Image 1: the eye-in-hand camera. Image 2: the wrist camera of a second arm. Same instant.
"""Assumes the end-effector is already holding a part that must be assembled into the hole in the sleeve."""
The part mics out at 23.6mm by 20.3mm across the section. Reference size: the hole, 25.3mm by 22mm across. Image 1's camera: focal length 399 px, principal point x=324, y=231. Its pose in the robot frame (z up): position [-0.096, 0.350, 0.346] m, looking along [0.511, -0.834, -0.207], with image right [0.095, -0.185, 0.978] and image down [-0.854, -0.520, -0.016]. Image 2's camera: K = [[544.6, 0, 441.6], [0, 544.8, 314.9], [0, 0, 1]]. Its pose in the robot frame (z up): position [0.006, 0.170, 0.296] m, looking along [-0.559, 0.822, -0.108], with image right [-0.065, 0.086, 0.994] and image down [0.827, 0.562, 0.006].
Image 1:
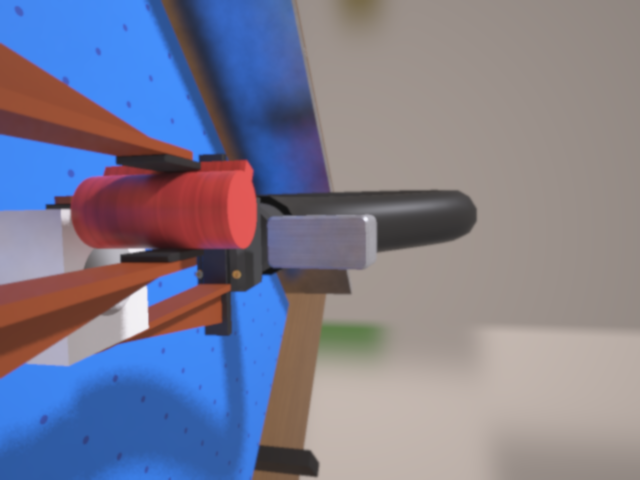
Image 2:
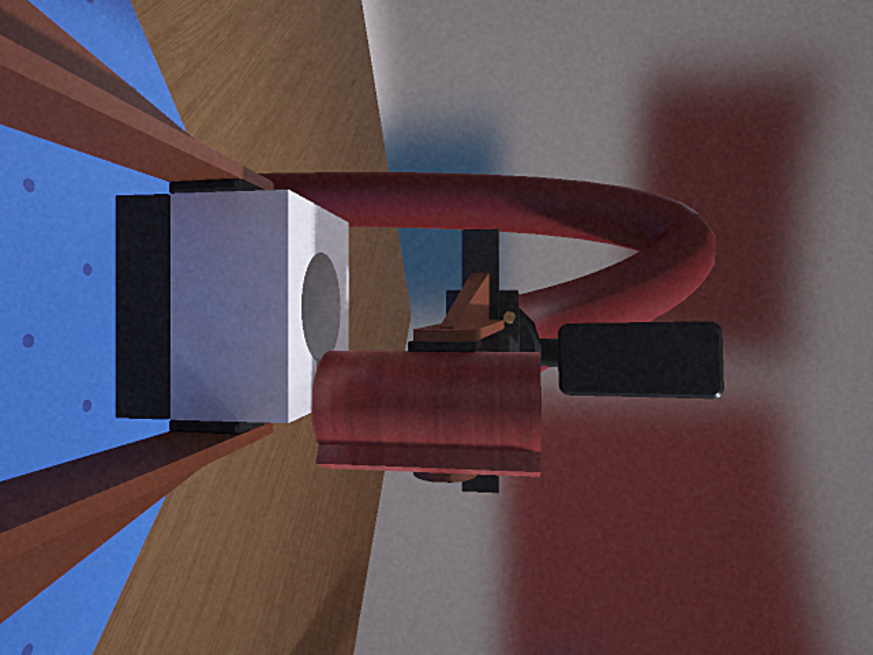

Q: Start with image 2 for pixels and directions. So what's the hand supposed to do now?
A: Turn the part 25° counterclockwise, as seen from its back end. Move the part 1.9 cm up in the image and 0.5 cm closer to the camera. Then push it straight in.
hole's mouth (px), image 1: x=111, y=277
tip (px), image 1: x=99, y=212
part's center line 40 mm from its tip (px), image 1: x=233, y=209
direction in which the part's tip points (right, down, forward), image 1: [-0.98, 0.01, 0.18]
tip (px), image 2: x=329, y=399
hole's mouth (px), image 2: x=322, y=307
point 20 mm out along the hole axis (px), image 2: x=421, y=307
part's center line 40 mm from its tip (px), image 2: x=525, y=403
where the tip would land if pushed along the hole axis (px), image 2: x=329, y=399
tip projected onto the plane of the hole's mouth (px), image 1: x=99, y=212
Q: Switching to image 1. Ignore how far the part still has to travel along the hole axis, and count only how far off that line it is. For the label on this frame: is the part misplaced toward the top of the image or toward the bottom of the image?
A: Top
